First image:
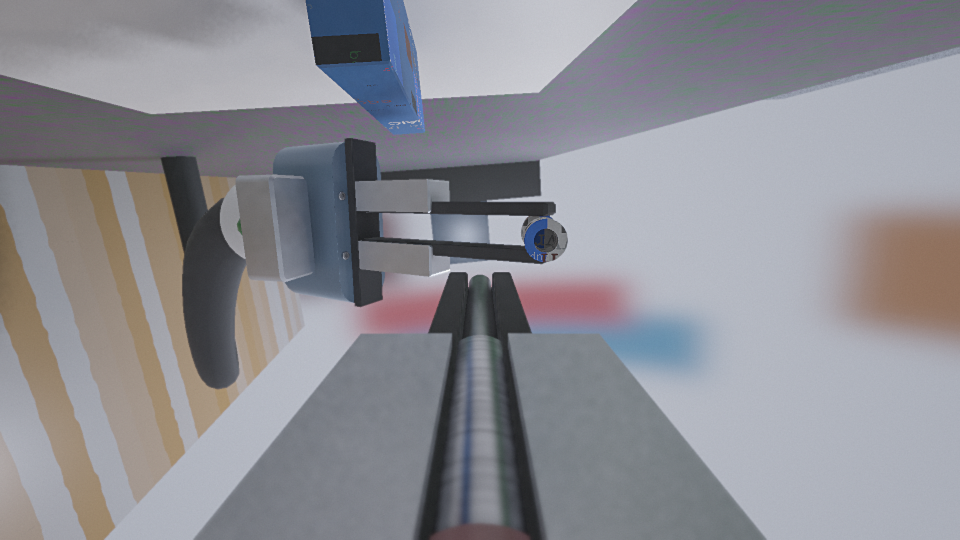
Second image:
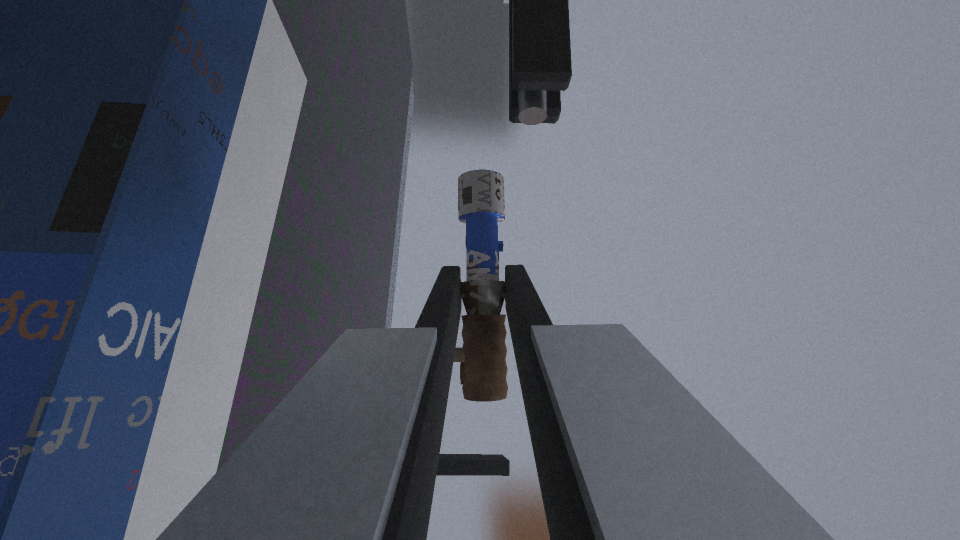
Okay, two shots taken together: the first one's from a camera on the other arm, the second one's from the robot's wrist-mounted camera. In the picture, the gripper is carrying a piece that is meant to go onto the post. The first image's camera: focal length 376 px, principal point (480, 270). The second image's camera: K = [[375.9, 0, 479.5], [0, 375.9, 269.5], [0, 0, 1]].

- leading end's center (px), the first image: (545, 240)
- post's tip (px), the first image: (479, 285)
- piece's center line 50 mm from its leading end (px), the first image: (538, 230)
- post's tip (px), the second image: (532, 116)
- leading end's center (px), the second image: (480, 178)
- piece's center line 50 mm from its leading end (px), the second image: (483, 322)
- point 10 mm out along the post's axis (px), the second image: (533, 147)
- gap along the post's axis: 7.4 mm
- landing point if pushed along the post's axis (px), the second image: (481, 159)
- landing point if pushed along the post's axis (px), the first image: (549, 243)

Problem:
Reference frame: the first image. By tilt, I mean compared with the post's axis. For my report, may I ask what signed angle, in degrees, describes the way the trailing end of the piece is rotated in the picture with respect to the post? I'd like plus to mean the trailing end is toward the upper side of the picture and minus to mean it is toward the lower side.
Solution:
-2°

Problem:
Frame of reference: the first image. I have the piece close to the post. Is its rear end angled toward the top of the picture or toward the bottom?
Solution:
Bottom

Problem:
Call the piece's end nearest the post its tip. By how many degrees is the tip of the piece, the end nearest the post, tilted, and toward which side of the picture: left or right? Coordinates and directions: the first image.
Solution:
5° to the left

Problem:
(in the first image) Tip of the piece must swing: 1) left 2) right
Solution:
2

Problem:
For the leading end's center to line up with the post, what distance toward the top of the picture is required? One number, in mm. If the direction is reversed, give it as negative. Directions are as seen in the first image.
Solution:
-15.2

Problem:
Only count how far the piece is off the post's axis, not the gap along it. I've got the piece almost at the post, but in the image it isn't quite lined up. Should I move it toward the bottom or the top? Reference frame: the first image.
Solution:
bottom

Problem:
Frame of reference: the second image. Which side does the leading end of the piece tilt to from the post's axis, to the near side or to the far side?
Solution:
near side

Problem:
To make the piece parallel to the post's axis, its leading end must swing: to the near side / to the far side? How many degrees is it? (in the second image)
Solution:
far side, 5 deg
